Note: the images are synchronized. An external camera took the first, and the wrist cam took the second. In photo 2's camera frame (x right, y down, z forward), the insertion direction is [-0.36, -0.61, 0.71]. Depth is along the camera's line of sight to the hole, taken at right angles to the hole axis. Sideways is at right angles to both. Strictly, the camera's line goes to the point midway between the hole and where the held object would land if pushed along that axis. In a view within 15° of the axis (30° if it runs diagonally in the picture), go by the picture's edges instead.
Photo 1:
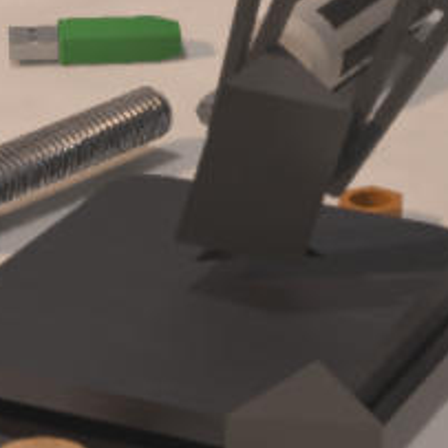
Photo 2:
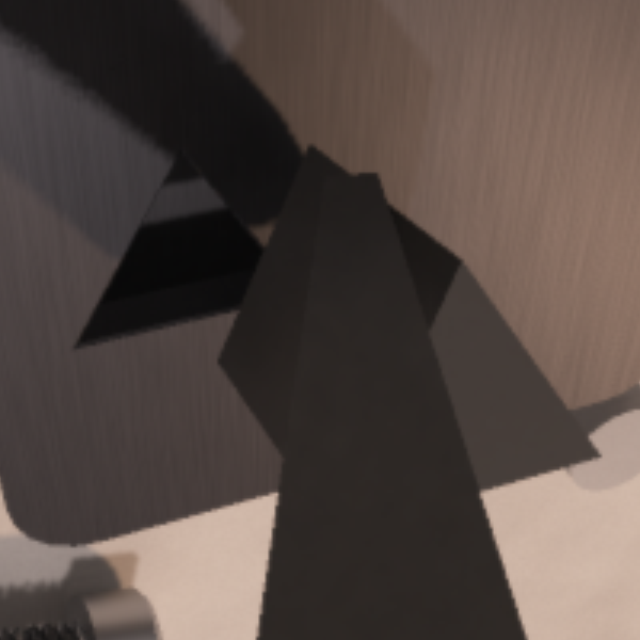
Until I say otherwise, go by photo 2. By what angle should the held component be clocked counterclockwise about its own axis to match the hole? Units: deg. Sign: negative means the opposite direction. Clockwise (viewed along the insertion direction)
0
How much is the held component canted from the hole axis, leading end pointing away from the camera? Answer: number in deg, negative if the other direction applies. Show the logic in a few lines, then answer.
Leading end at (322, 273)
30 mm back along its center line: (454, 405)
If it were straight, that would be at (453, 491)
The difference has a component of 61.6 px closer to the camera
At about 7.31 px/mm, that's 61.6 / 7.31 = 8.4 mm
Its back end leans asin(8.4 / 30) = 16° that way, so its leading end points farther from the camera
Answer: 16
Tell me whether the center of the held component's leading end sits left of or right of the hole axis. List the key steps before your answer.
Leading end at (322, 273), hole at (188, 267)
Gap along the axis ≈ 6.7 mm
Pushed straight in, it lands at (298, 233)
Its miss has a component of 113.1 px right
Scale that way ≈ 9.83 px/mm
Offset = 113.1 / 9.83 = 11.5 mm
Answer: right
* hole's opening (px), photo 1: (256, 242)
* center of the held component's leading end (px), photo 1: (235, 233)
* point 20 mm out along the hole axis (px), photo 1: (256, 142)
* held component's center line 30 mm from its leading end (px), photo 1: (281, 92)
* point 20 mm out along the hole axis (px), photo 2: (253, 401)
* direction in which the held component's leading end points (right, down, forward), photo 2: [-0.34, -0.36, 0.87]
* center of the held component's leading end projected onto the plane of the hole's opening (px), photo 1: (235, 268)
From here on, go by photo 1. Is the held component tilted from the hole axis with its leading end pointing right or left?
left
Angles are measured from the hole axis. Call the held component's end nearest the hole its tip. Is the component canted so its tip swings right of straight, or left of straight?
Left
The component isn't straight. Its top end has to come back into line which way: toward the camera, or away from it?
away
